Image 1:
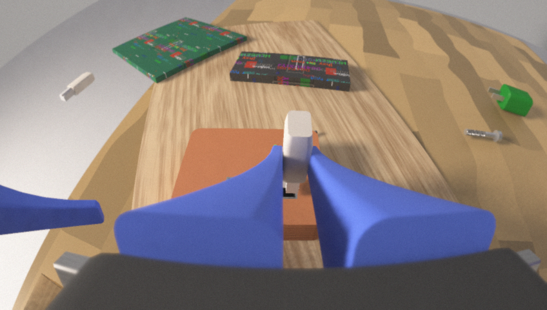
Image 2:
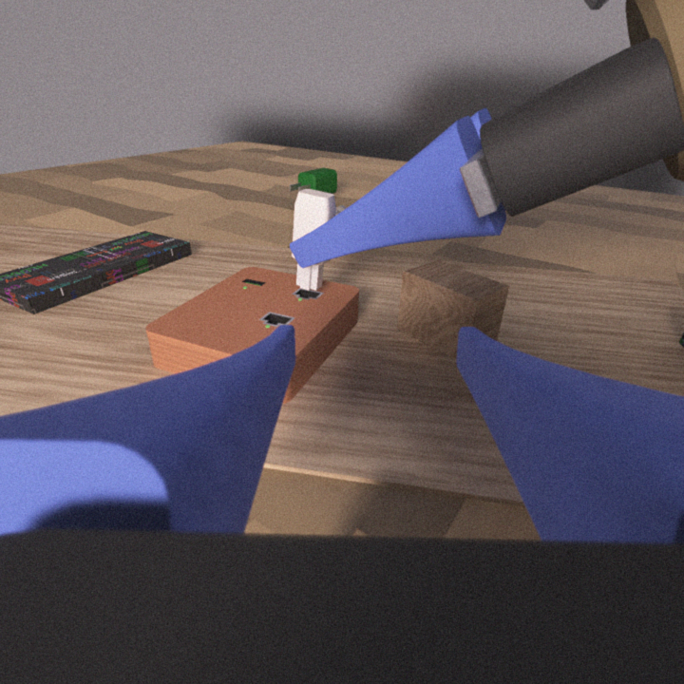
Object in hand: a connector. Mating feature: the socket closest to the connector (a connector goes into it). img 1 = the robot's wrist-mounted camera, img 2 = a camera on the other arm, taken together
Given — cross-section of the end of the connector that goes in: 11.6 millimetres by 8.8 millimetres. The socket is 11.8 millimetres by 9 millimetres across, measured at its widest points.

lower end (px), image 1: (291, 184)
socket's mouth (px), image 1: (288, 188)
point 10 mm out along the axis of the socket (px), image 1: (289, 177)
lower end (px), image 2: (309, 285)
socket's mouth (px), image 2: (307, 293)
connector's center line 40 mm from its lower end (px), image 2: (315, 209)
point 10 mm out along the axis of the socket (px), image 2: (307, 275)
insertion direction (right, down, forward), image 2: [-0.03, 0.86, 0.51]
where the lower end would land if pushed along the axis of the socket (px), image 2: (309, 292)
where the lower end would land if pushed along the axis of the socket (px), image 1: (291, 188)

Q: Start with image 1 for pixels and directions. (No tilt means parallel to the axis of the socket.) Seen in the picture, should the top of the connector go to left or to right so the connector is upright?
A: left

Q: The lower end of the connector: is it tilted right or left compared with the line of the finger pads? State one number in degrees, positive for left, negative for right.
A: 2

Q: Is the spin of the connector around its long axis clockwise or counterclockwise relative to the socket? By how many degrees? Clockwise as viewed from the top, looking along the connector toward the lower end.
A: 0 degrees

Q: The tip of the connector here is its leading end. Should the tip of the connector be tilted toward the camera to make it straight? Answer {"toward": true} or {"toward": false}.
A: {"toward": true}

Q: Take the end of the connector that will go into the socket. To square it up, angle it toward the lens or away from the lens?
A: Toward the lens

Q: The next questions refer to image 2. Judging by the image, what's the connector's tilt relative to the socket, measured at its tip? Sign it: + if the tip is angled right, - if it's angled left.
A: -5°
